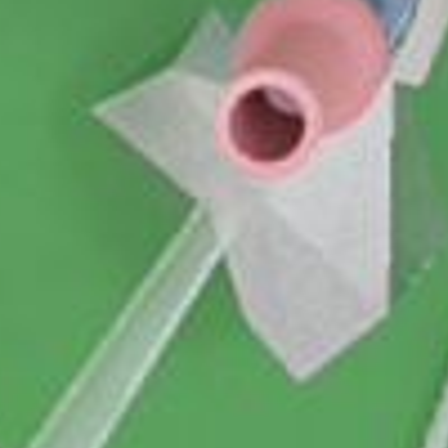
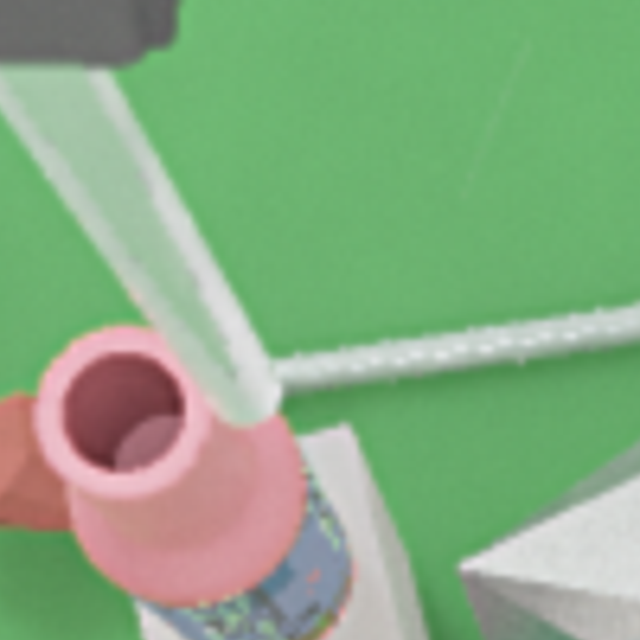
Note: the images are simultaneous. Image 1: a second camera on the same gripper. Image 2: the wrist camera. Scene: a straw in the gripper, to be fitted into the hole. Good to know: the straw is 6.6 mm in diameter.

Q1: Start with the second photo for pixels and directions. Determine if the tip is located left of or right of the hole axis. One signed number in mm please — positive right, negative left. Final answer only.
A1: +12.6
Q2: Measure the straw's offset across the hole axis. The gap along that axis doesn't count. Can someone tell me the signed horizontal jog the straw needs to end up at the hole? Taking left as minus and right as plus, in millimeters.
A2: -12.6 mm
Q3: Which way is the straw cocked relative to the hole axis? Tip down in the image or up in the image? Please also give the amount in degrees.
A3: 0 degrees
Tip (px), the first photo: (215, 218)
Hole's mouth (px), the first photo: (266, 125)
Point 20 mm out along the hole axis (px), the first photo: (242, 161)
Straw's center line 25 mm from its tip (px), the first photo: (180, 272)
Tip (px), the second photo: (243, 390)
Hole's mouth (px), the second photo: (123, 411)
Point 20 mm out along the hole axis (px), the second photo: (84, 365)
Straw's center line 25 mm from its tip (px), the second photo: (203, 326)
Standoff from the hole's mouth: 10.7 mm
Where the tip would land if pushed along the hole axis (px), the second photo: (258, 414)
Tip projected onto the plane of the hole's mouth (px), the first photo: (229, 197)
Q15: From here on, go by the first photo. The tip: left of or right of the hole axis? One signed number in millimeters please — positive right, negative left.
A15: -5.0
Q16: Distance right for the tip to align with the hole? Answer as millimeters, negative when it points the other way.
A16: +5.0
